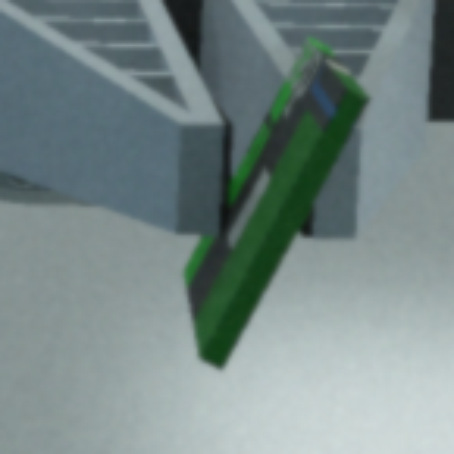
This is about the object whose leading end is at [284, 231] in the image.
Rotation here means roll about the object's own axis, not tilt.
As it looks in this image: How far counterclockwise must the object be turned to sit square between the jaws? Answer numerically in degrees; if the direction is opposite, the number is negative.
25
